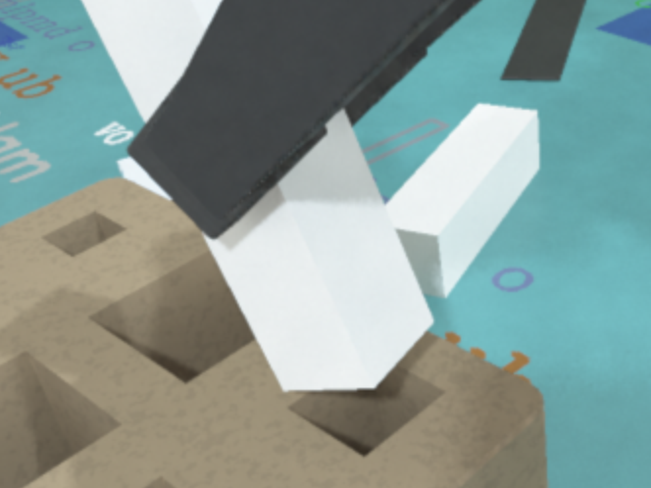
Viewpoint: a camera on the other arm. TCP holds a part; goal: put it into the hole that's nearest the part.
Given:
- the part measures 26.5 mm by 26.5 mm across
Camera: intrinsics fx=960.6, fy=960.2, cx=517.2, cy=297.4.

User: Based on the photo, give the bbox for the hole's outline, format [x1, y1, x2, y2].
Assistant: [286, 349, 446, 457]
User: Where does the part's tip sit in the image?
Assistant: [359, 355]
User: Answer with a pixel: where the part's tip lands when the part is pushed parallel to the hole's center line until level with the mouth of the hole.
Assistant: [367, 396]
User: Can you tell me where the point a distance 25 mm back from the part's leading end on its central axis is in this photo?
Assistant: [315, 261]
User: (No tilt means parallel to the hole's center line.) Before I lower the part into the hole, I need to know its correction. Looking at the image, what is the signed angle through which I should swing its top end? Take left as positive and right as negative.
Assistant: -13°
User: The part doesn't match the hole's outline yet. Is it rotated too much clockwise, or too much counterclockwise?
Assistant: It's rotated too much counterclockwise.
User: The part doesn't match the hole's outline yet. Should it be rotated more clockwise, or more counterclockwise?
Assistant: It should be rotated more clockwise.
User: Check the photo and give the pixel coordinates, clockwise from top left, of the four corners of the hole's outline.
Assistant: [286, 407], [369, 349], [446, 391], [364, 457]
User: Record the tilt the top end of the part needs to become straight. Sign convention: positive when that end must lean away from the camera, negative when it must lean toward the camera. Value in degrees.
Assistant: -15°
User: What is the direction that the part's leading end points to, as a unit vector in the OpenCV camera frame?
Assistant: [0.32, 0.85, 0.41]
